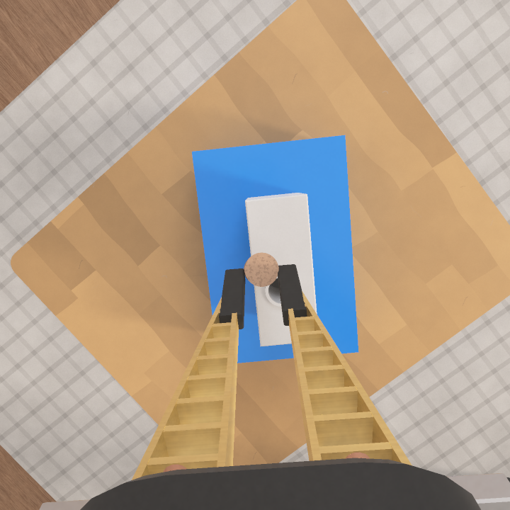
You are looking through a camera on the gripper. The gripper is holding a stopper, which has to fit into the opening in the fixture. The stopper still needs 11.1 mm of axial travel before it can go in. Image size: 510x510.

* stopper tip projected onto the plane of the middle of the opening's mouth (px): (255, 266)

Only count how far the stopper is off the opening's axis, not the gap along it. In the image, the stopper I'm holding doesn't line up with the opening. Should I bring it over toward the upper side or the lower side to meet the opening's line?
lower

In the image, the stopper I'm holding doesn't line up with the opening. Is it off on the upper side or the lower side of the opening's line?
upper
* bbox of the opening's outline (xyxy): [268, 277, 295, 303]
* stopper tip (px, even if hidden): (255, 269)
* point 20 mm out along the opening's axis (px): (283, 299)
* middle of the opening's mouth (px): (281, 290)
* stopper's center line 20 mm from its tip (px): (258, 269)
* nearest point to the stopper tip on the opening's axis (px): (282, 295)

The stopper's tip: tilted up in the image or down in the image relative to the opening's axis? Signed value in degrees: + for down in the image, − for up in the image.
+12
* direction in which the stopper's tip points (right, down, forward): [-0.08, 0.04, 1.00]

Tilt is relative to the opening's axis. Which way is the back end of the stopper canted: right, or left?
It's canted right.

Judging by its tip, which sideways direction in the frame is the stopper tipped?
Left
